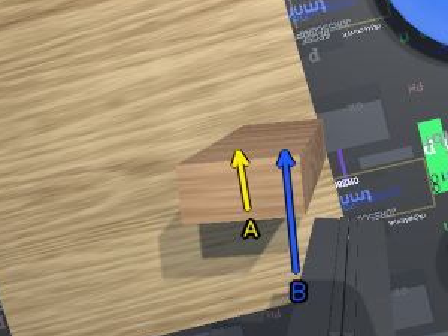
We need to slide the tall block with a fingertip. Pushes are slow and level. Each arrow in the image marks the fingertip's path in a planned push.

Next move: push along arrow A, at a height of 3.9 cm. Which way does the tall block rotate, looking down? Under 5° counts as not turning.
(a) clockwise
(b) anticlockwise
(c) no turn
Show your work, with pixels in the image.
The push goes from (247, 208) to (238, 152).
In the image, it goes mostly up.
The center of mass is at (267, 160). Projected to the push's height, it's at (273, 153).
The push's line passes left of the center of mass.
Pushing up, left of the center of mass, turns it clockwise.
Answer: a
